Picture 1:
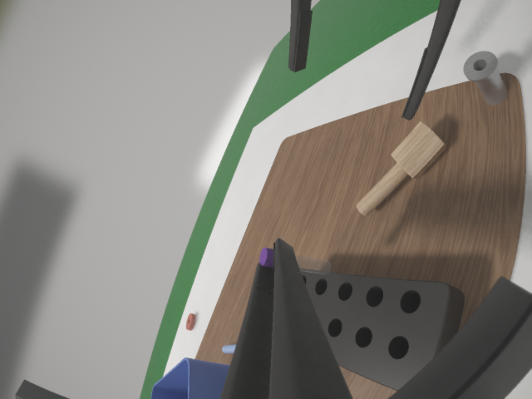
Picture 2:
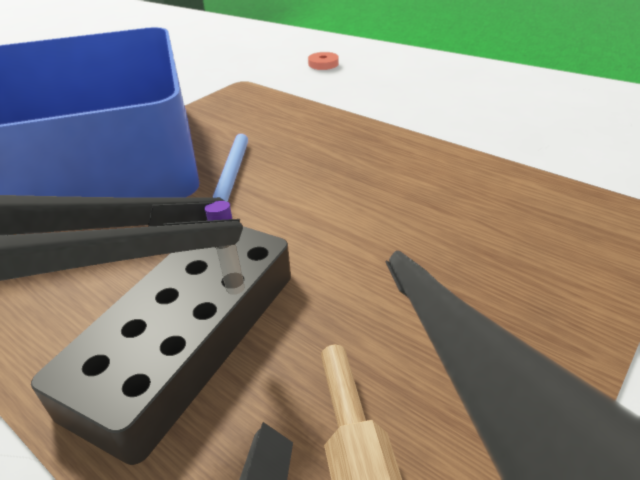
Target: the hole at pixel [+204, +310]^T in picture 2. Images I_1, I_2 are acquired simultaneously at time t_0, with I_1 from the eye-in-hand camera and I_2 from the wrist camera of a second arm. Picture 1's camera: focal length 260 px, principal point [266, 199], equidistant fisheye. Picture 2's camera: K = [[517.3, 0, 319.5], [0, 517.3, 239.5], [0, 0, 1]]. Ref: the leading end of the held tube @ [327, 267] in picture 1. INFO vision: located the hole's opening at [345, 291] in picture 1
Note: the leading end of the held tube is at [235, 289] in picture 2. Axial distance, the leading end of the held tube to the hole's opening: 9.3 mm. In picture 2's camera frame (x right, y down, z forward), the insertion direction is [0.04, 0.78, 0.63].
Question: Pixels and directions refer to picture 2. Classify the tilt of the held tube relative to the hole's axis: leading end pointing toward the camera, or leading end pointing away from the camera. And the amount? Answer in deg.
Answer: Toward, 10°
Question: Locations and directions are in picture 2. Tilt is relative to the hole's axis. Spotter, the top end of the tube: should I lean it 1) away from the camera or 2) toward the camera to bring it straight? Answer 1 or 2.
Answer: 2
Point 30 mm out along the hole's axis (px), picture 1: [306, 280]
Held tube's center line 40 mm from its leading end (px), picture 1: [266, 257]
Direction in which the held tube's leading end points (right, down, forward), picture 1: [0.91, 0.25, 0.32]
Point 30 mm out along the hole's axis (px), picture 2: [192, 261]
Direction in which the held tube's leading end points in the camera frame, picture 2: [0.10, 0.86, 0.50]
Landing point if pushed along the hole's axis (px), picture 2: [238, 304]
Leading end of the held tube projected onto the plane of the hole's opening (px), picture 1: [338, 271]
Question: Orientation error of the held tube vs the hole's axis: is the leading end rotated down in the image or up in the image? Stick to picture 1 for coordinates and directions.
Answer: Up
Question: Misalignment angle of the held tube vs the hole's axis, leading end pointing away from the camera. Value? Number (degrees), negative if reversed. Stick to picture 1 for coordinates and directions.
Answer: -6
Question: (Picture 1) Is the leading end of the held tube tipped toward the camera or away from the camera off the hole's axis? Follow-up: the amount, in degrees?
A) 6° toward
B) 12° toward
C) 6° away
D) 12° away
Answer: A
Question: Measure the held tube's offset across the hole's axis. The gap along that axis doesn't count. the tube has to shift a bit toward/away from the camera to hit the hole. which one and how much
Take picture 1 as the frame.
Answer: toward, 11.5 mm
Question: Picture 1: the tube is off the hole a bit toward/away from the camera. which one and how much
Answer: away, 11.5 mm
